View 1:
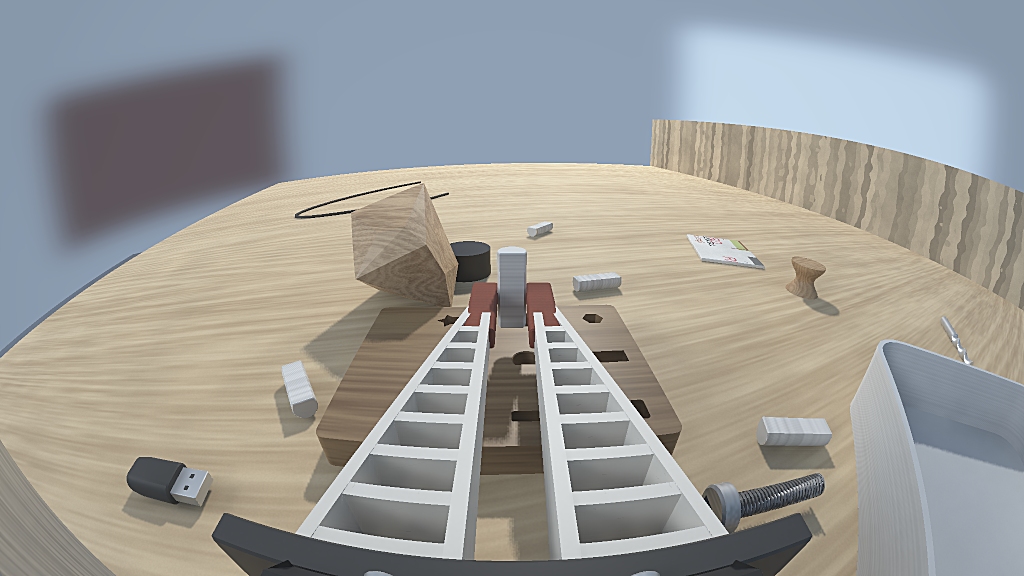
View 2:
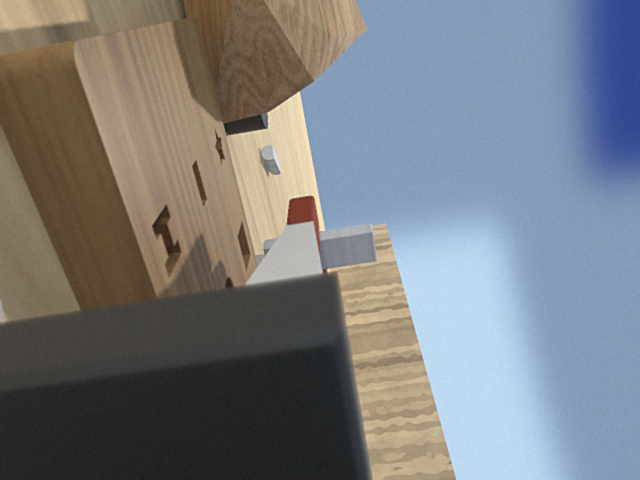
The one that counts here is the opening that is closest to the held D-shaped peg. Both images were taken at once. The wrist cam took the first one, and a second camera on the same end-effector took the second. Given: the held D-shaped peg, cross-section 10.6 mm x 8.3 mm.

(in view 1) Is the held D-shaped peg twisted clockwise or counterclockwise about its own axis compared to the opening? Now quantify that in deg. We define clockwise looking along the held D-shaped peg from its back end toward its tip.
clockwise, 2°

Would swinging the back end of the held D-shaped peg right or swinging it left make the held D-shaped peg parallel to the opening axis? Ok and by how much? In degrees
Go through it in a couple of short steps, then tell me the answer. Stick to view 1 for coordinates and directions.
Tip at (512, 324)
20 mm back along its center line: (512, 276)
If it were straight, that would be at (512, 276)
The difference has a component of 0.1 px left
At about 2.74 px/mm, that's 0.1 / 2.74 = 0.0 mm
Its back end leans asin(0.0 / 20) = 0° that way
Final answer: 0°

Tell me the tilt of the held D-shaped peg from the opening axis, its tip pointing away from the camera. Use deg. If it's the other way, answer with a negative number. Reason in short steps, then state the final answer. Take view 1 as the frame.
Tip at (512, 324)
20 mm back along its center line: (512, 276)
If it were straight, that would be at (512, 276)
The difference has a component of 0.0 px towards the camera
At about 1.03 px/mm, that's 0.0 / 1.03 = 0.0 mm
Its back end leans asin(0.0 / 20) = 0° that way
Final answer: 0

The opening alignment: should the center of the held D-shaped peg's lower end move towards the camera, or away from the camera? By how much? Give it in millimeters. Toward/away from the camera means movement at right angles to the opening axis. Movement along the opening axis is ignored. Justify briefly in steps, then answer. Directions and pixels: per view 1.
View 1: tip at (512, 324), opening at (526, 359)
View 2: tip at (267, 258), opening at (231, 297)
Let g be the gap along the axis, d the offset away from view 1's camera, and s the offset to the right in view 1
s ≈ -5.9 mm
In view 1 it looks 13.3 mm out along the axis: 0.83 g + 0.56 d + 0.01 s = 13.3
In view 2 it looks 11.2 mm out along the axis: 0.97 g + 0.2 d + 0.1 s = 11.2
Solving: g = 10.4 mm, d = 8.4 mm
Final answer: towards, 8.4 mm

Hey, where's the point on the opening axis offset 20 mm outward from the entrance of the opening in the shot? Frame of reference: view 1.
(528, 312)

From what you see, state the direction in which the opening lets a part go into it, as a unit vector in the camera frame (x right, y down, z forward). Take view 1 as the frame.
[0.00, 0.92, 0.40]

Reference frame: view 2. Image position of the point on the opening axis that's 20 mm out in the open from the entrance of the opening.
(305, 286)

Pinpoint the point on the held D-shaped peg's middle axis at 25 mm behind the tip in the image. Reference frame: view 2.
(356, 244)

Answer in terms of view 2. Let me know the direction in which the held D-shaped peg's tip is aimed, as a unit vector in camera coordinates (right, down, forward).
[-0.99, 0.16, 0.07]

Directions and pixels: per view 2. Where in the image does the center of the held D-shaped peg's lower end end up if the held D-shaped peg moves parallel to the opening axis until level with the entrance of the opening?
(231, 264)

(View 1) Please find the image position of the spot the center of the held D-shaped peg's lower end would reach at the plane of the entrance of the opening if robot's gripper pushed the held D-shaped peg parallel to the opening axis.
(511, 346)
